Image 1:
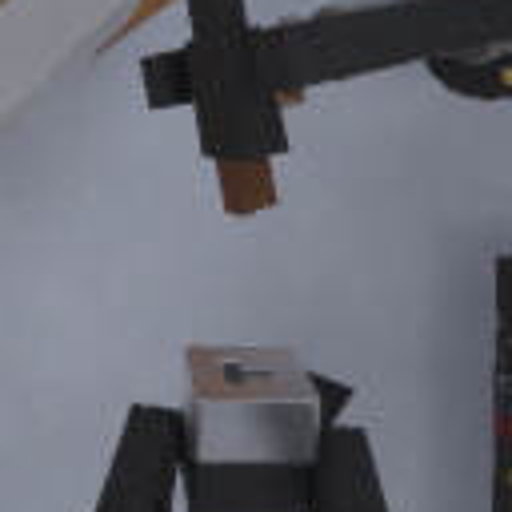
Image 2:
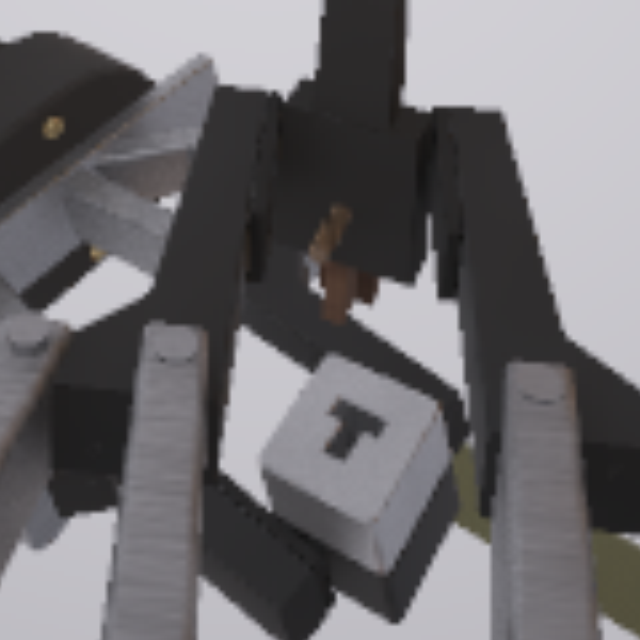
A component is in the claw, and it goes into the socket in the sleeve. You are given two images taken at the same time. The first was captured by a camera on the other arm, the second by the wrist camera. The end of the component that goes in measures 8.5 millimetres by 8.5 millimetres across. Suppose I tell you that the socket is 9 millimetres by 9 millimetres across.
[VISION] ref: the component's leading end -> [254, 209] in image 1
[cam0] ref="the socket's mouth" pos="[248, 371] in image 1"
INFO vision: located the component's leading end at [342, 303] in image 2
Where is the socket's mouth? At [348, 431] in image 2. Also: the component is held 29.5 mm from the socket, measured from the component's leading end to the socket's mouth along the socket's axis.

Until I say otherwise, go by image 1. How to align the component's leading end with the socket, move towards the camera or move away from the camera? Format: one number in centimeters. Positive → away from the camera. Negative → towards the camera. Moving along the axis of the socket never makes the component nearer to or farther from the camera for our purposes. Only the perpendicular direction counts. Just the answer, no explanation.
-0.48
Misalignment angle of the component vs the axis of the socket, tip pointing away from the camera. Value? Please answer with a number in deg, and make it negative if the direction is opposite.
-5
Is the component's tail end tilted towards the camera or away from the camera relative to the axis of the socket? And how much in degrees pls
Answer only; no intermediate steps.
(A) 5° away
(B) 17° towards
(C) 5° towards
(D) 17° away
A
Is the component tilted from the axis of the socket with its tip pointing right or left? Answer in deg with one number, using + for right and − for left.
15
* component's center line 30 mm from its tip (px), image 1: [223, 47]
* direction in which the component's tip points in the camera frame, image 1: [0.20, 0.98, 0.09]
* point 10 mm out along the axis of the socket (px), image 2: [337, 386]
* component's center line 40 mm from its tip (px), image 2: [361, 61]
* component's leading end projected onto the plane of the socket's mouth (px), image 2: [376, 443]
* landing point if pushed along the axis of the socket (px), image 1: [243, 359]
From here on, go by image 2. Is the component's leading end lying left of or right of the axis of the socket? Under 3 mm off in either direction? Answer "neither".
right
